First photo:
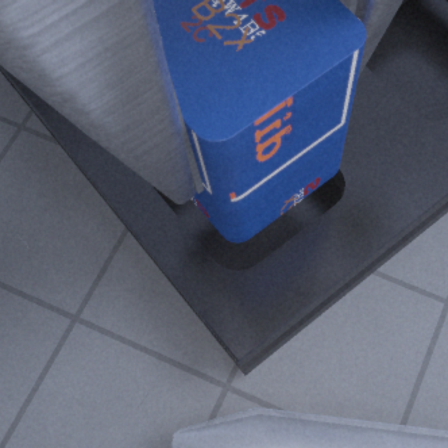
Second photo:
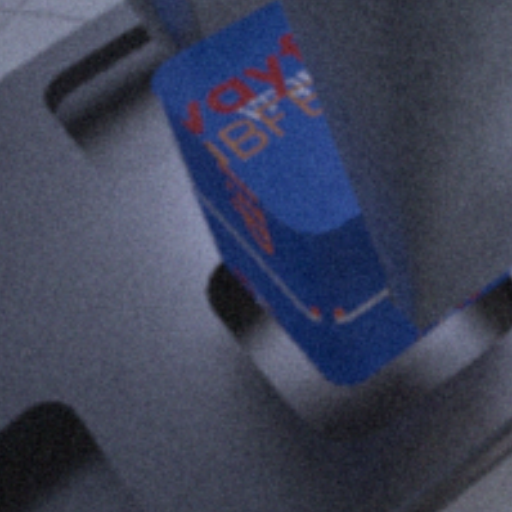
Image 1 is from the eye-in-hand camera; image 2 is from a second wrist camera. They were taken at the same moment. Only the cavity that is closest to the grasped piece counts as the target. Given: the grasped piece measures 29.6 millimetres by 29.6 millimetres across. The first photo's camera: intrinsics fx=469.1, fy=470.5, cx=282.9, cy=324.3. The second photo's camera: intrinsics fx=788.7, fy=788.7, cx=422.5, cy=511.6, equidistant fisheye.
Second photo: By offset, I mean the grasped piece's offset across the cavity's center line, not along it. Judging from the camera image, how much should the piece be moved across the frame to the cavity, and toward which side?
1 mm toward the left
